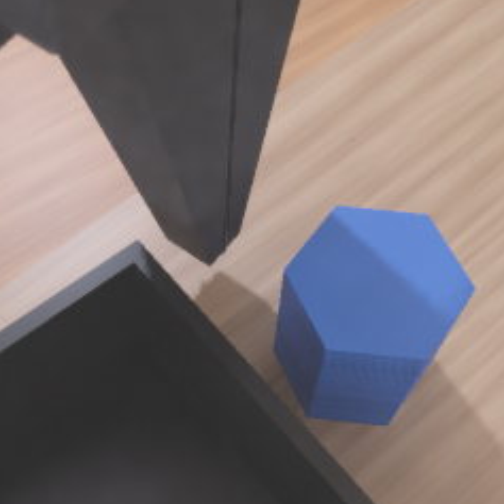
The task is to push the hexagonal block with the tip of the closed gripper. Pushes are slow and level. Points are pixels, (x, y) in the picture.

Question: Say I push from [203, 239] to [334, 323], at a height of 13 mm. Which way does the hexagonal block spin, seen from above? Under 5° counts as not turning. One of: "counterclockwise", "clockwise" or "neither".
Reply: neither
